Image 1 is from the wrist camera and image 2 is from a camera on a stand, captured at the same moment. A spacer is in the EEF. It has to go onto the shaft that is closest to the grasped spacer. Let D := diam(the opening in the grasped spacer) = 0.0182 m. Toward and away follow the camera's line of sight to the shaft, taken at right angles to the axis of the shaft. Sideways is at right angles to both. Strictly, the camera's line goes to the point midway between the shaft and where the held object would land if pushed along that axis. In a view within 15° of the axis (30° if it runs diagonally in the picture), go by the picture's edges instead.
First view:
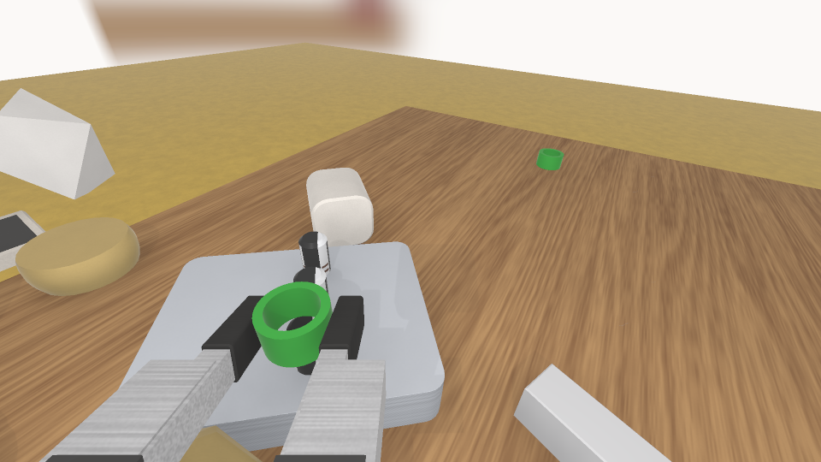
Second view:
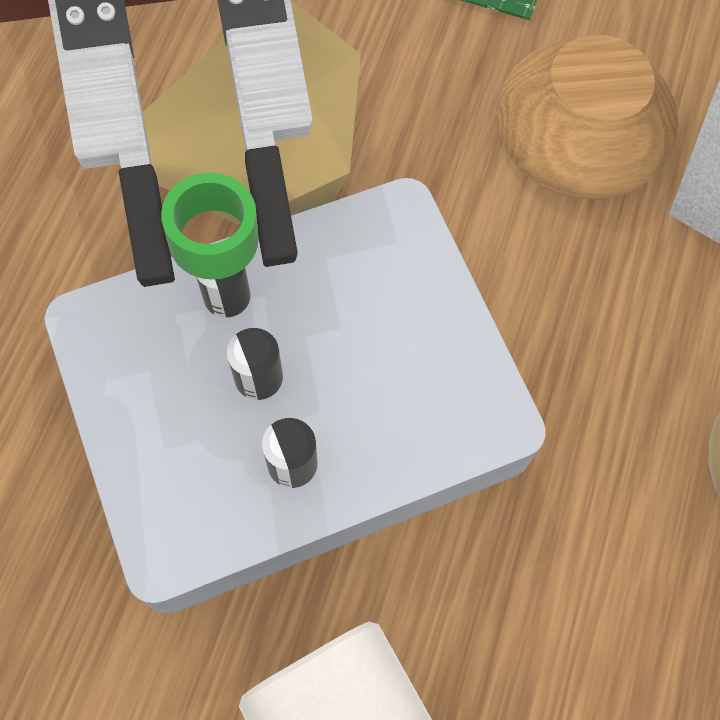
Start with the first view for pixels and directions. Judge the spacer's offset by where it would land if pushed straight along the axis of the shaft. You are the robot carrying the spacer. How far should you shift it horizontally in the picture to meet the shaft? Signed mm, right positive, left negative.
+2.4 mm

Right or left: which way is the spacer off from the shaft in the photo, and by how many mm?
Left, 2.4 mm

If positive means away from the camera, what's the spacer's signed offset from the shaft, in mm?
-6.0 mm

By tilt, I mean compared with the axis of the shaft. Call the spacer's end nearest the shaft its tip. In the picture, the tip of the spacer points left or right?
right

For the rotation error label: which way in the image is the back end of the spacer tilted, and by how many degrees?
Left, 2°

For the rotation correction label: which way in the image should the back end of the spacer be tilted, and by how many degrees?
Right, 2°
